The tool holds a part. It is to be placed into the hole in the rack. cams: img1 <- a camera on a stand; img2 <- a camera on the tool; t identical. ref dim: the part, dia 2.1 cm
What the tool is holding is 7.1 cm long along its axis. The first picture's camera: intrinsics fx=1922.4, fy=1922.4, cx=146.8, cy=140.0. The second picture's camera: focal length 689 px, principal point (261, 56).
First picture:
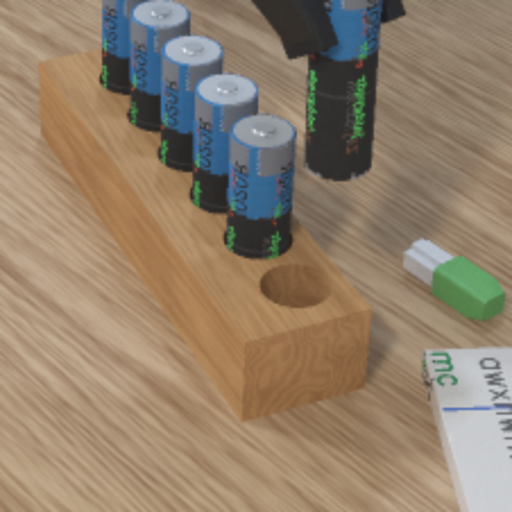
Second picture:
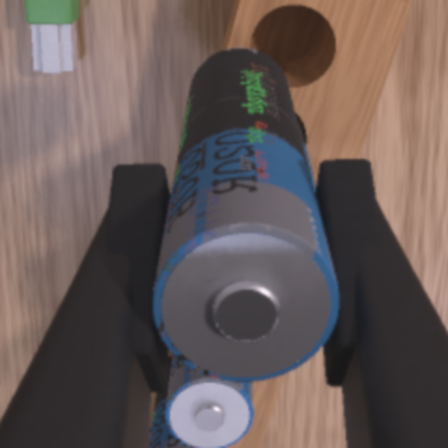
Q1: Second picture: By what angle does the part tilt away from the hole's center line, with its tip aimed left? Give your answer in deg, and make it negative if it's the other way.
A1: 0.4
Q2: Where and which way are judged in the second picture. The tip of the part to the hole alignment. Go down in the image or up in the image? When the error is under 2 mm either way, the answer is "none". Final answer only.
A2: none
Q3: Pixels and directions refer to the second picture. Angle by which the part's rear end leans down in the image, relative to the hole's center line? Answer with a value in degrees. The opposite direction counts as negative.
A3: 1.3
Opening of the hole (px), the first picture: (295, 285)
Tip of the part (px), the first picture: (337, 163)
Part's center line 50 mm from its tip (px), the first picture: (344, 22)
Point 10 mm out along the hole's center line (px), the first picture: (297, 260)
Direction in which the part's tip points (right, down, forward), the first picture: [0.01, 0.85, 0.53]
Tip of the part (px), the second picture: (239, 95)
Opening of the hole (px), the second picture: (293, 46)
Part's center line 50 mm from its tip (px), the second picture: (243, 216)
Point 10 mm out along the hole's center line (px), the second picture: (296, 56)
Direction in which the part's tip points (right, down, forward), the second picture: [-0.04, -0.29, 0.96]
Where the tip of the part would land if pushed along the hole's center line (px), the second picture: (238, 45)
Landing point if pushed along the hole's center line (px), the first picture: (329, 269)
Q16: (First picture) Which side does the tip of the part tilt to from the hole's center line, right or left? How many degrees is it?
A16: Right, 1.3 deg
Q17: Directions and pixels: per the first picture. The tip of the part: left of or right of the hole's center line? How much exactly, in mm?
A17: Right, 10.5 mm
